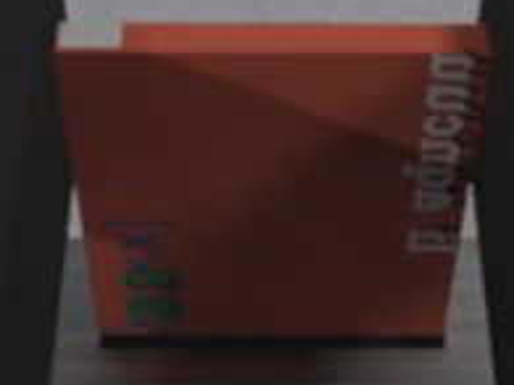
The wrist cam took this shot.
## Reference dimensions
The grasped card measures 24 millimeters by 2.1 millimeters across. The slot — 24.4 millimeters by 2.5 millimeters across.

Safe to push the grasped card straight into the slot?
Yes. It's lined up and straight, so push it straight in.
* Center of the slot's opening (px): [272, 333]
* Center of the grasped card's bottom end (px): [271, 321]
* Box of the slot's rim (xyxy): [98, 316, 446, 349]
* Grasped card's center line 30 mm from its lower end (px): [272, 57]
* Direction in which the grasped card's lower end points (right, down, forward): [0.00, 0.71, 0.71]
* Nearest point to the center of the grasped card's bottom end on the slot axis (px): [272, 322]
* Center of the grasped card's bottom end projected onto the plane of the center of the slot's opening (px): [271, 332]
